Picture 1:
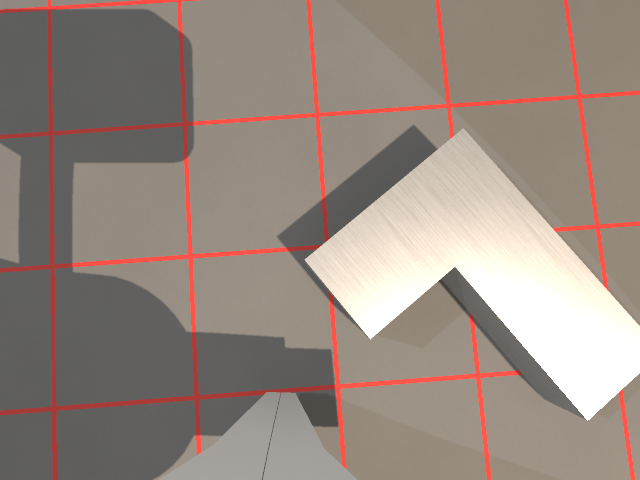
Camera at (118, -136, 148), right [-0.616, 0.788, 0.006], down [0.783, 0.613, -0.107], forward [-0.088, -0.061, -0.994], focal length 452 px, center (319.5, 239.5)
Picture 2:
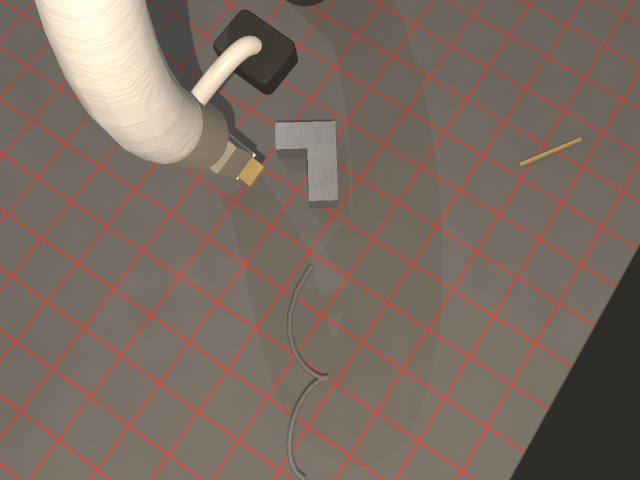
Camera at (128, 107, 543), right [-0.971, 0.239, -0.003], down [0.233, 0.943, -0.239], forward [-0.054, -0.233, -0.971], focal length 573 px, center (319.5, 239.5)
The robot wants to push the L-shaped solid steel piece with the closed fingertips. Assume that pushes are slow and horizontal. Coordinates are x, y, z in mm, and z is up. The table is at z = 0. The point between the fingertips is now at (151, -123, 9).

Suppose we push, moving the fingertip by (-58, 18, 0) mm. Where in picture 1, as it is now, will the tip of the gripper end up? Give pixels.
(445, 287)

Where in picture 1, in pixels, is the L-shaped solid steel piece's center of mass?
(469, 269)

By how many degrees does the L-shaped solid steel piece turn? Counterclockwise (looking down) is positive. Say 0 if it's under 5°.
0

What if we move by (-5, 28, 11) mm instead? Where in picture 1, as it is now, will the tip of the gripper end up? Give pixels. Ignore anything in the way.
(371, 466)

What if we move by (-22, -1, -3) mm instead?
(324, 341)
